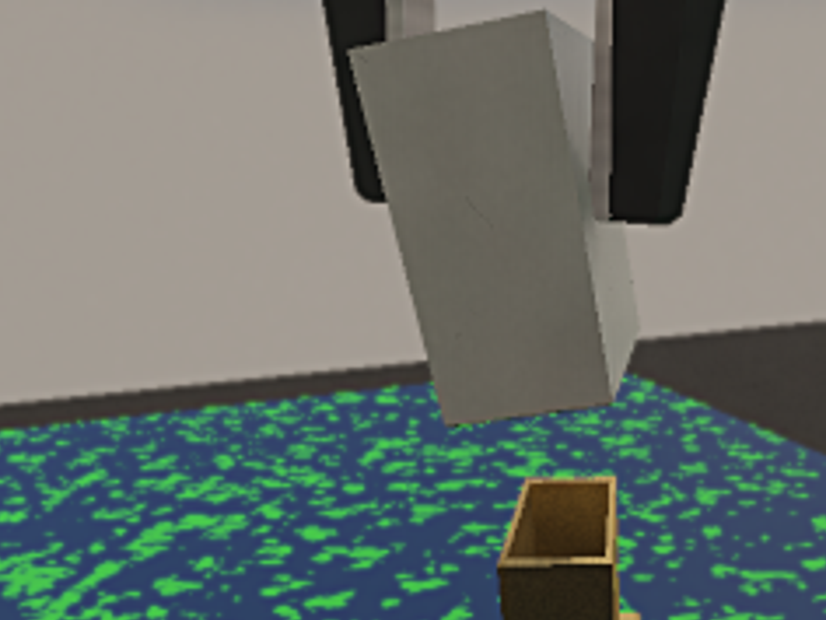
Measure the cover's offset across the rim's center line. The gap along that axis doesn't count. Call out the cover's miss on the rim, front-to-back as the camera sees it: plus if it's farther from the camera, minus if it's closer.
+2.5 mm
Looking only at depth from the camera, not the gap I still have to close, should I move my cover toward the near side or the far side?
Toward the near side.
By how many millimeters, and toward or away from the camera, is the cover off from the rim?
2.5 mm away from the camera.
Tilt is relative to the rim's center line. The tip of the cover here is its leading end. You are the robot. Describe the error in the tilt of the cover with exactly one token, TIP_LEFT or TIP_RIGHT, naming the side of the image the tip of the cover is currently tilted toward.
TIP_RIGHT
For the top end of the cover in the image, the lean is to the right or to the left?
left
